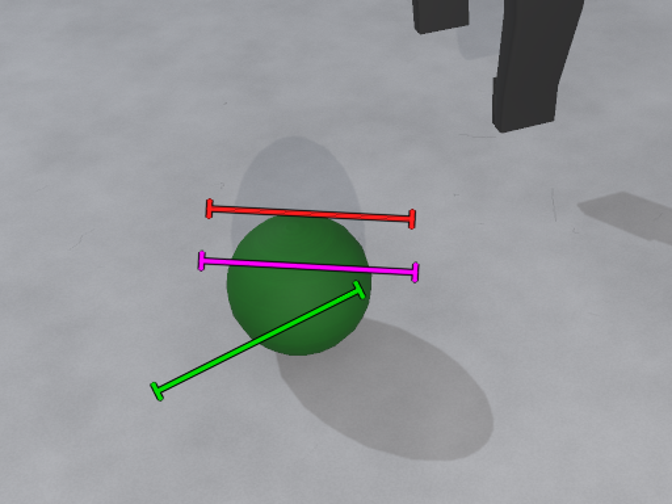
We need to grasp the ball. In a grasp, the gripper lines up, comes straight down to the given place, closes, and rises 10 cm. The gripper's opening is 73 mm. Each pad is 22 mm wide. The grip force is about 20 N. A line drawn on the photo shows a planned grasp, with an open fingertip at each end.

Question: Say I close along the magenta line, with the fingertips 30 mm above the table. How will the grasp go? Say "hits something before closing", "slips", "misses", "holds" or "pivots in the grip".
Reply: holds
